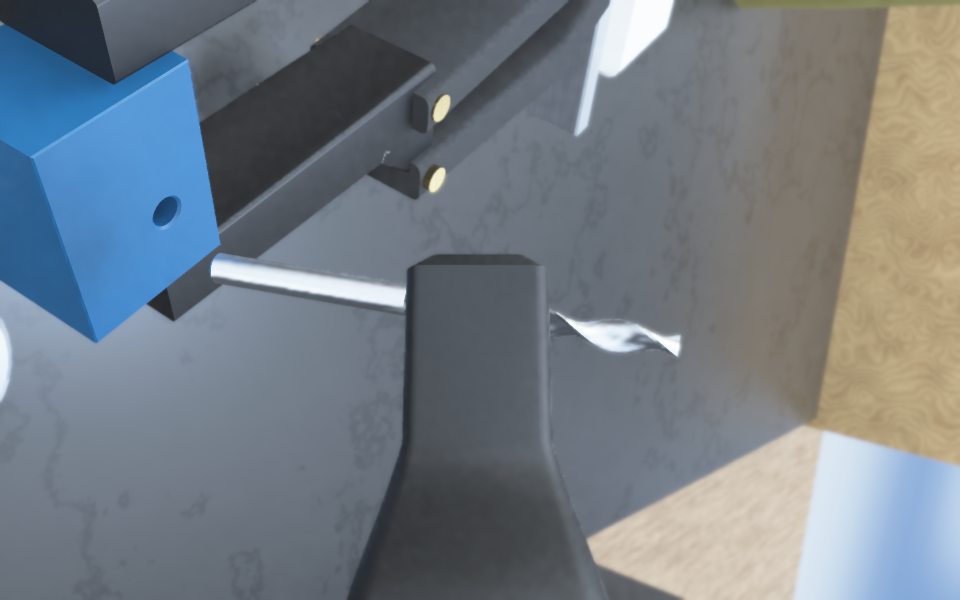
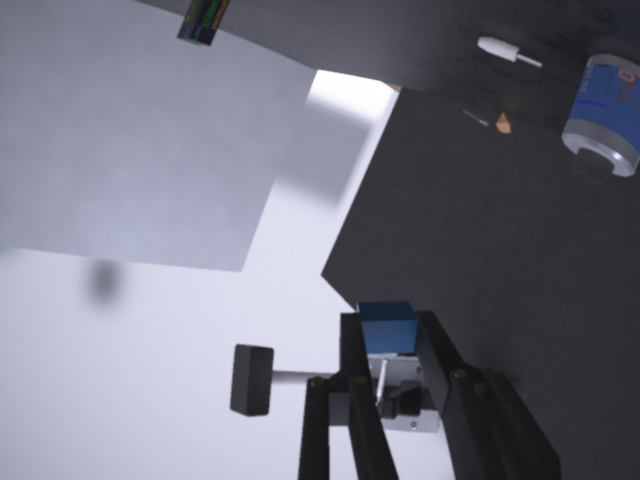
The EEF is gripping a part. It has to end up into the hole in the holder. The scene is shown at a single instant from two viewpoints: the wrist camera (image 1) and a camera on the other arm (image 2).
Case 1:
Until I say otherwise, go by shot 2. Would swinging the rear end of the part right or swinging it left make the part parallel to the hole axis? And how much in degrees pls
right, 3 degrees

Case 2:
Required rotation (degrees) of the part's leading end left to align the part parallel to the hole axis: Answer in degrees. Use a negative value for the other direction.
3

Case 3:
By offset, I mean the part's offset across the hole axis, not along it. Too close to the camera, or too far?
Too far.

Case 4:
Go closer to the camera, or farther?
Closer.

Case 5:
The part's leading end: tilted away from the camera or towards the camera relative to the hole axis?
away

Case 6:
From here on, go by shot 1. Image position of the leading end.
[215, 267]

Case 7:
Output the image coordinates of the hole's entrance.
[167, 212]

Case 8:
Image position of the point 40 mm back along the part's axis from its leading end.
[584, 330]

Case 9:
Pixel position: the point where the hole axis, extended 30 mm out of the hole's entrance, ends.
[379, 336]

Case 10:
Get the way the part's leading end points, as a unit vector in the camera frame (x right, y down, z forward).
[-0.96, -0.16, 0.21]

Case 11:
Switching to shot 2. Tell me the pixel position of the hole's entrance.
[390, 345]

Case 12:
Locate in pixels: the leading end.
[386, 358]

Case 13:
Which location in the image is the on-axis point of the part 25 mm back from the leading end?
[378, 400]

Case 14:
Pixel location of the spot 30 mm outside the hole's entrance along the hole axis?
[384, 389]

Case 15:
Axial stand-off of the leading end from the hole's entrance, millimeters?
10.6 mm

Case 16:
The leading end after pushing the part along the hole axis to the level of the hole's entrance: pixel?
[388, 342]

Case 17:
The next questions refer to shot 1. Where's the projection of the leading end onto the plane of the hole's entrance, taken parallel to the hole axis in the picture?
[144, 225]

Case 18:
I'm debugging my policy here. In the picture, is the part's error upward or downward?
Downward
